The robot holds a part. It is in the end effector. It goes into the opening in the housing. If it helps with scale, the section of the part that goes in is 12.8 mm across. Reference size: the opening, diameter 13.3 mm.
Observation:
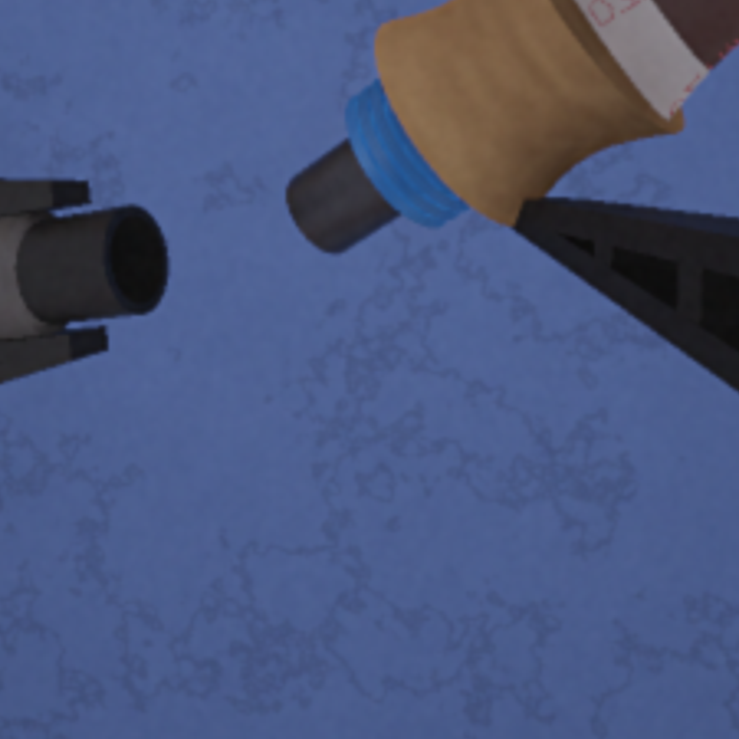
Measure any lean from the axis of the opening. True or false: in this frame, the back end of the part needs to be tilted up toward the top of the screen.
False
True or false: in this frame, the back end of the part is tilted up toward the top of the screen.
True
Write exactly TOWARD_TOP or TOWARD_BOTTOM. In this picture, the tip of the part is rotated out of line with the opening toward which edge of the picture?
TOWARD_BOTTOM
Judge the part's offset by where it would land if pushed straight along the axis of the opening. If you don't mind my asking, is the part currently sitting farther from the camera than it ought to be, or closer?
farther
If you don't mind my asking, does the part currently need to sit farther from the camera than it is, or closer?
closer
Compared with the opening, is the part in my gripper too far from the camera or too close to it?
It's too far from the camera.
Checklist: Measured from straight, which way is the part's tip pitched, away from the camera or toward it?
The tip is pitched 8° away from the camera.
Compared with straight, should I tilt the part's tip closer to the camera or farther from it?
Closer to the camera.
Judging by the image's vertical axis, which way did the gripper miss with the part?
Up
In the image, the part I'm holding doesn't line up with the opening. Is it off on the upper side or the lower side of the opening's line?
upper
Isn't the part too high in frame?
Yes
